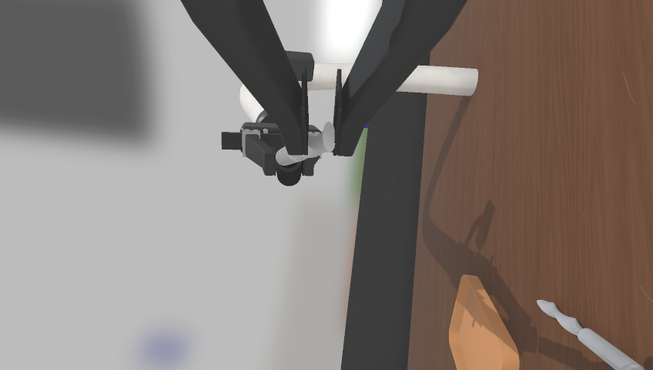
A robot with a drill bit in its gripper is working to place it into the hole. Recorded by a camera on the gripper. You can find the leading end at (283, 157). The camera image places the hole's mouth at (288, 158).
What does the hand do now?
Swing the drill bit's tail end 10° to the left and 18° further from the camera, pivoting on its leading end. Move the drill bit 3.1 mm to the right and 0.9 mm further from the camera. Then push it straight in.
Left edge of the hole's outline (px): (278, 159)
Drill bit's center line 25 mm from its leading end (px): (290, 154)
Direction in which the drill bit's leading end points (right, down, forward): [-0.29, -0.01, 0.96]
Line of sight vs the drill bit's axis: 11°
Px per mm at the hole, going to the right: 1.4
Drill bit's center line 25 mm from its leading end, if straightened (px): (282, 142)
